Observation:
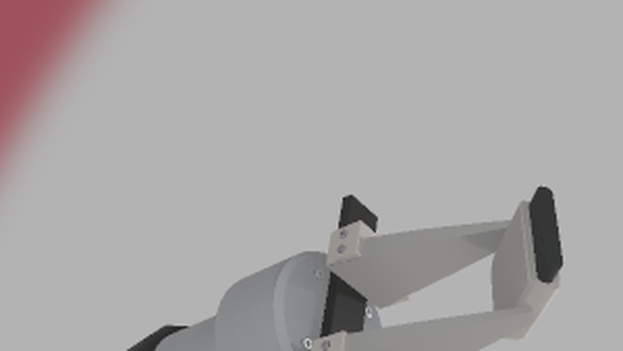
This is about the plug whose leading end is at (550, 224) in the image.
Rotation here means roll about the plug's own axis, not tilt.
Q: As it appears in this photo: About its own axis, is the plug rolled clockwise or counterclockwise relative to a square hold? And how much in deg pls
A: 5° counterclockwise
